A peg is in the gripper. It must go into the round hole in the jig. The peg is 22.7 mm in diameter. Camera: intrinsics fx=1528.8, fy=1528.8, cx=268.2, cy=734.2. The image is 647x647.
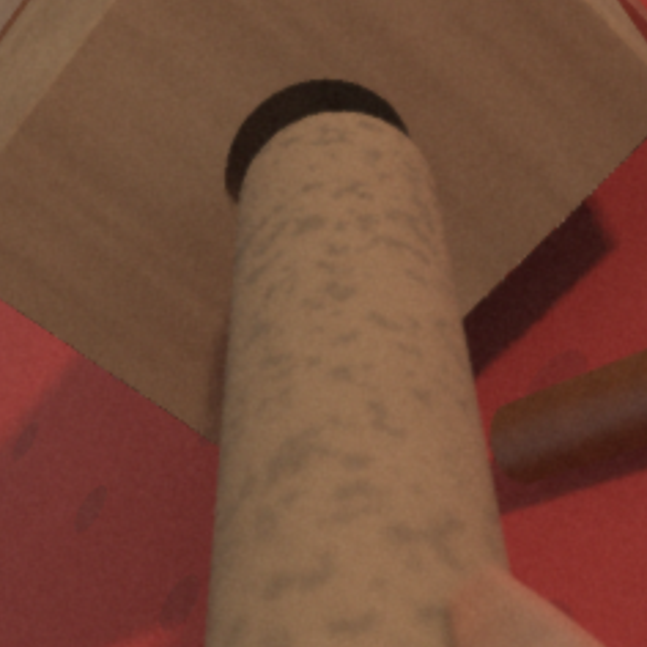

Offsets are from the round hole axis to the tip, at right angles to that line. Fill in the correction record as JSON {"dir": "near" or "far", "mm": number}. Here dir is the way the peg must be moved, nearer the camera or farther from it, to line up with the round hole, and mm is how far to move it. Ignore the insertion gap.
{"dir": "far", "mm": 1.0}

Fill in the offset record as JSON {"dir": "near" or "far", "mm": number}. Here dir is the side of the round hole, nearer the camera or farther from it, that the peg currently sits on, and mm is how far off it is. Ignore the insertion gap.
{"dir": "near", "mm": 1.0}

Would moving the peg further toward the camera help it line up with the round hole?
No

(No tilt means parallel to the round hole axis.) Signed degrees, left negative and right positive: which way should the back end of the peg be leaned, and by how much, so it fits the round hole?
+5°

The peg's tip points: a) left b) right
b

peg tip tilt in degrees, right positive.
5

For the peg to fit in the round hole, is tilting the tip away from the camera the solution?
No

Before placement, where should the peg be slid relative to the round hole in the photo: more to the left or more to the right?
It should be slid more to the left.
